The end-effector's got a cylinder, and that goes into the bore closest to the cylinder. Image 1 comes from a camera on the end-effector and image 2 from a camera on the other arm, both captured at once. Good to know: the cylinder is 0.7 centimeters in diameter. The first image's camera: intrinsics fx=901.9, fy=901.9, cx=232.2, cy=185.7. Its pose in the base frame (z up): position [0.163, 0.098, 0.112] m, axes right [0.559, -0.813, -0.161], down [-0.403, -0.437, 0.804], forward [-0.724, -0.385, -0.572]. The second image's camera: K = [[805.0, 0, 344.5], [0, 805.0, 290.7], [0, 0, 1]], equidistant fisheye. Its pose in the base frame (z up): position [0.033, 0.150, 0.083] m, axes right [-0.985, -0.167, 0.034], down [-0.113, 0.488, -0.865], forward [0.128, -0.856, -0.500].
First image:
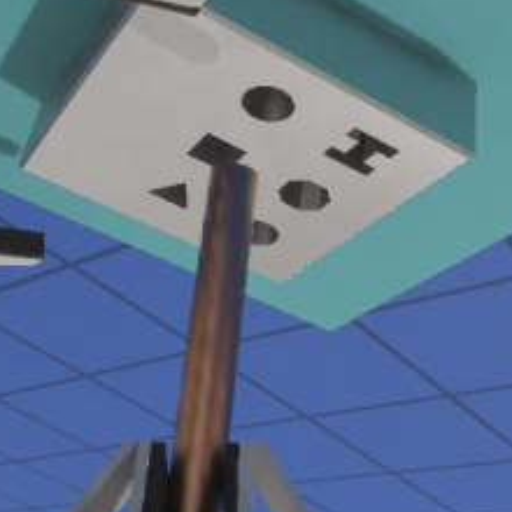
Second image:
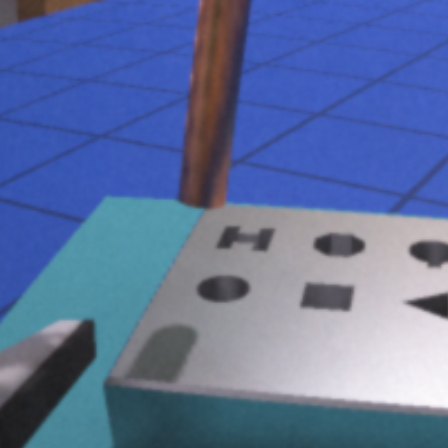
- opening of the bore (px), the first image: [268, 104]
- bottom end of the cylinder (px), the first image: [234, 174]
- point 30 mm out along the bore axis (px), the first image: [238, 266]
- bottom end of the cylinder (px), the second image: [201, 200]
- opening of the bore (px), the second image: [223, 288]
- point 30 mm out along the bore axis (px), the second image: [216, 106]
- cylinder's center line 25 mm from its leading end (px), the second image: [221, 29]
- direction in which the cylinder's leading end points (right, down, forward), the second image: [-0.16, 0.91, 0.39]
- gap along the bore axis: 16.8 mm
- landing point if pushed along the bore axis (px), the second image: [207, 300]
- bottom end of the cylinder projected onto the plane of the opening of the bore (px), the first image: [251, 87]
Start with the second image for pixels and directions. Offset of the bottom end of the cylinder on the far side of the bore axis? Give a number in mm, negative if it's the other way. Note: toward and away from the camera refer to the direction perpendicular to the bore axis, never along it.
-3.5
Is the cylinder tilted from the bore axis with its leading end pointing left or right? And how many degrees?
left, 8°
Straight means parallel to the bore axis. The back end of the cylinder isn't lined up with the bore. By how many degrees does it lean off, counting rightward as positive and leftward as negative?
+8°
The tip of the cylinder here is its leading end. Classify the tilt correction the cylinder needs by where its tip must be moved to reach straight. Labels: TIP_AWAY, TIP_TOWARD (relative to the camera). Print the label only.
TIP_AWAY
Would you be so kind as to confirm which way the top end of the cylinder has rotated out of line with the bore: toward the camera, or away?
Away
